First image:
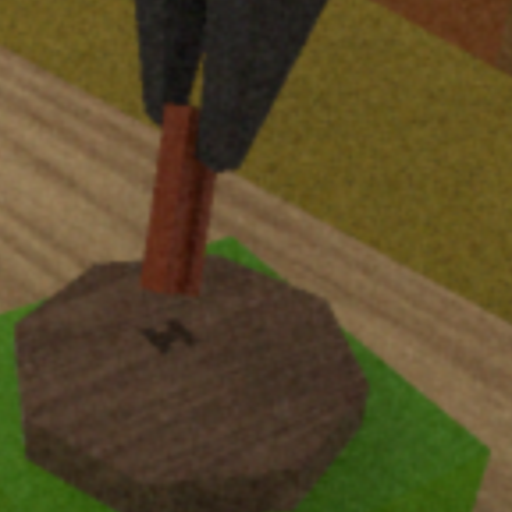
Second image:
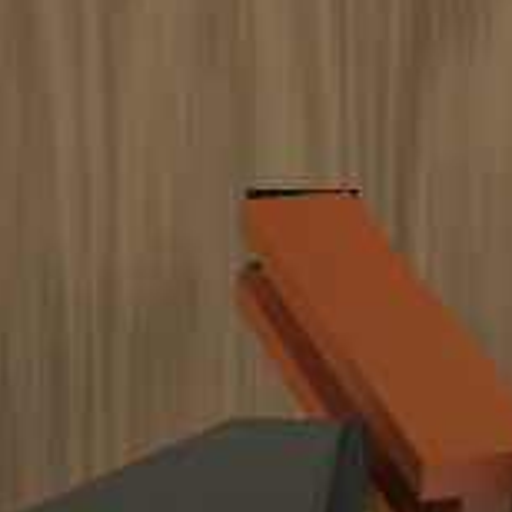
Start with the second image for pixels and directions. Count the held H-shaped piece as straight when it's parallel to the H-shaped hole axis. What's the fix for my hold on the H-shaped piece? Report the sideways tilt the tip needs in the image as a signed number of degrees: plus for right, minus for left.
22°

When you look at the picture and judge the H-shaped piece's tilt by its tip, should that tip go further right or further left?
The tip should go further right.

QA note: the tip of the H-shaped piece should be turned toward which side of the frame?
Right

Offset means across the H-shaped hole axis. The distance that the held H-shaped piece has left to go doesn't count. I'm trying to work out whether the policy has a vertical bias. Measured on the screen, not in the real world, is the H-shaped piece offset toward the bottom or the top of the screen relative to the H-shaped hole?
Top

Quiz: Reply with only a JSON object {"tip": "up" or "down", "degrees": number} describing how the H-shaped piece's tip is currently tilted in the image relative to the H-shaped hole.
{"tip": "up", "degrees": 21}

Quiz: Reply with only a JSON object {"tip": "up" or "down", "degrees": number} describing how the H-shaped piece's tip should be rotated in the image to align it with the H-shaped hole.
{"tip": "down", "degrees": 21}

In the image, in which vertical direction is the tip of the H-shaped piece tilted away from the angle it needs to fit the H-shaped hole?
Up
